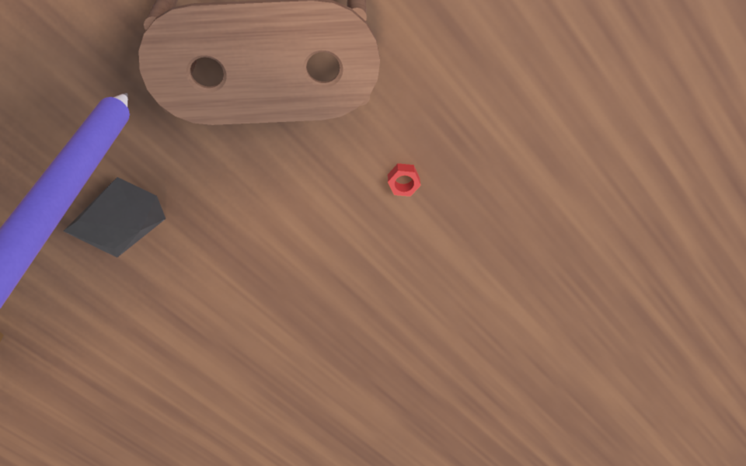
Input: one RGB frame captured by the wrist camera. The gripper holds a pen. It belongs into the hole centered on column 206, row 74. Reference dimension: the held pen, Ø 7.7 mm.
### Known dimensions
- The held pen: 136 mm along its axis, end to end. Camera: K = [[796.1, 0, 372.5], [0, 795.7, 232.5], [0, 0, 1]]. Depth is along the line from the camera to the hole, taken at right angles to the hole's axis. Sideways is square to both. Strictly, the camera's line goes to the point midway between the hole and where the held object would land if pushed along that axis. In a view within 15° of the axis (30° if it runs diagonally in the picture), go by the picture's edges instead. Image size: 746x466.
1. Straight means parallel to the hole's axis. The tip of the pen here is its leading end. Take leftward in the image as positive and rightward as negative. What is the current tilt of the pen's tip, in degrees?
-4.1°

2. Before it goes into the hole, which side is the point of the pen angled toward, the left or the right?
It's angled toward the right.

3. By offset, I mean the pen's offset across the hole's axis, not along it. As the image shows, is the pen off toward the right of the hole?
No

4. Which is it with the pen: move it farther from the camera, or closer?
Move it closer to the camera, 9.9 mm.

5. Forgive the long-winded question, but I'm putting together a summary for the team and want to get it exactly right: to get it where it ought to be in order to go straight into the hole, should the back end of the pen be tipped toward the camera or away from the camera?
Away

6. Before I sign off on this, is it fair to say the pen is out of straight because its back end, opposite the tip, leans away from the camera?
No
